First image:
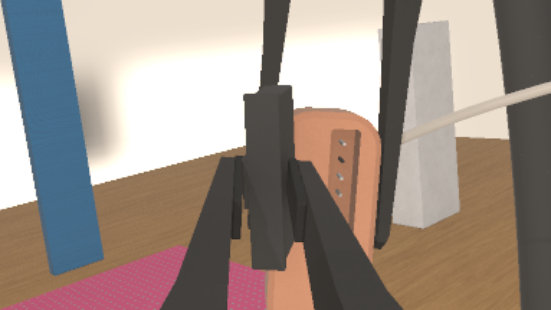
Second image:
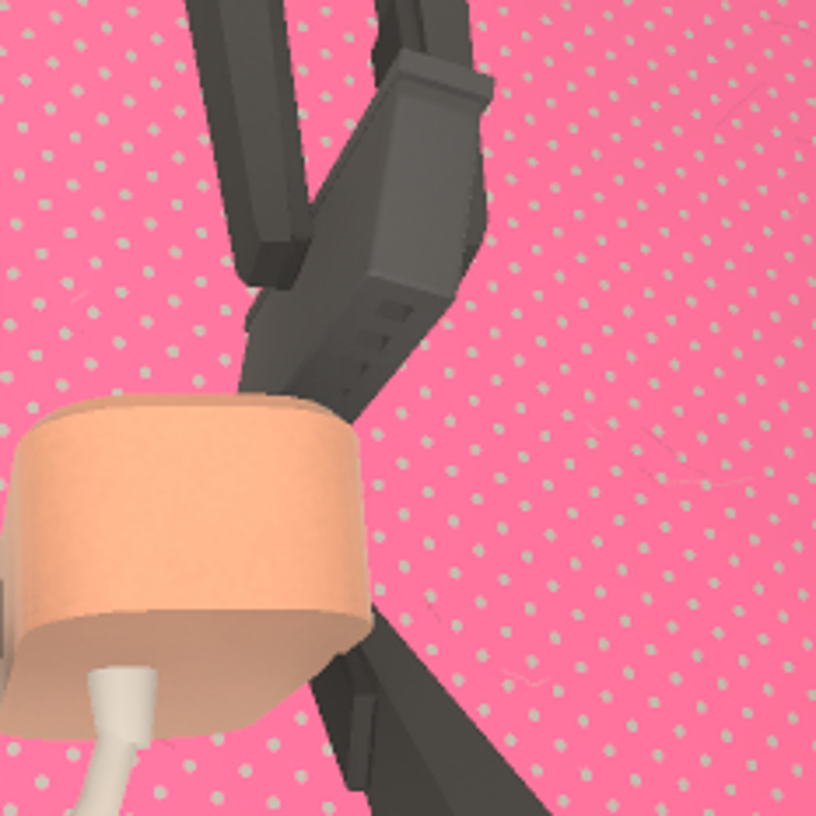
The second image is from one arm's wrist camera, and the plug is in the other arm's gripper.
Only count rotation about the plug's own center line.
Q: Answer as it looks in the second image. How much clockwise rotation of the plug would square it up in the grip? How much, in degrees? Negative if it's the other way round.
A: -5.9
